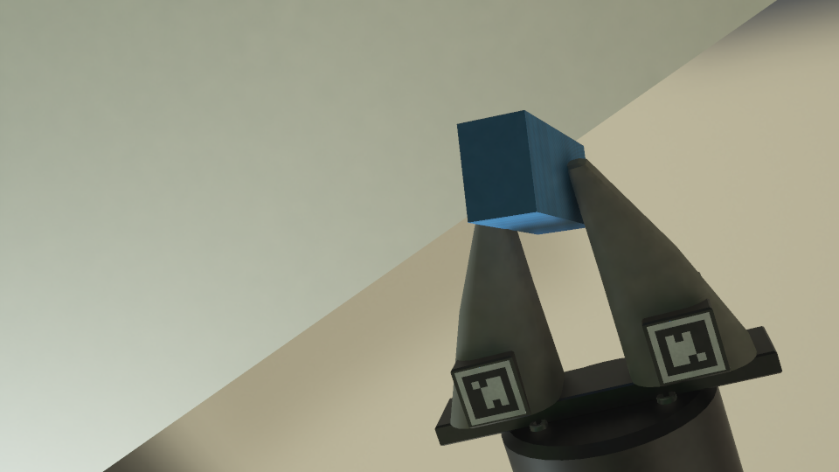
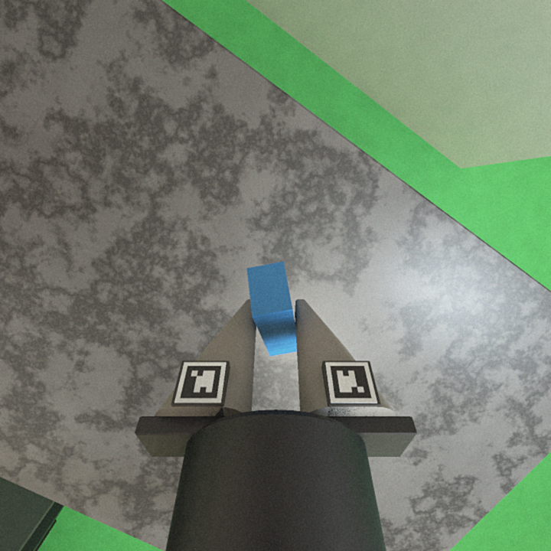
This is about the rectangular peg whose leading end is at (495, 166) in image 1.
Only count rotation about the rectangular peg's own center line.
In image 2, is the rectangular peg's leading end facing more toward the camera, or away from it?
Away
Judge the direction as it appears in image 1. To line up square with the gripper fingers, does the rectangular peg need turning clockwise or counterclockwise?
Counterclockwise
